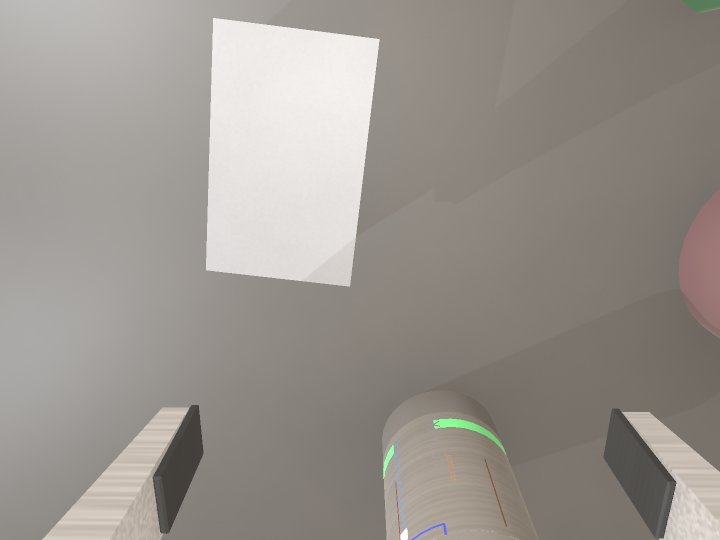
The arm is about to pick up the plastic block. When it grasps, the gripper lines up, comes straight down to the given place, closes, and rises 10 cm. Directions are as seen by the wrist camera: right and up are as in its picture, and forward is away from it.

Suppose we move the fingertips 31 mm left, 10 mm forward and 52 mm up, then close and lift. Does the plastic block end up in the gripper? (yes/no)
no

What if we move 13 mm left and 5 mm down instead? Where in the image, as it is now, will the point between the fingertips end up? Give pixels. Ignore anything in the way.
(349, 452)

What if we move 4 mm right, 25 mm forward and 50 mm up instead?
(410, 229)

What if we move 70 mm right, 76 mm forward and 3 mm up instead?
(573, 363)

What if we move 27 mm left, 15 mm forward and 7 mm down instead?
(298, 442)
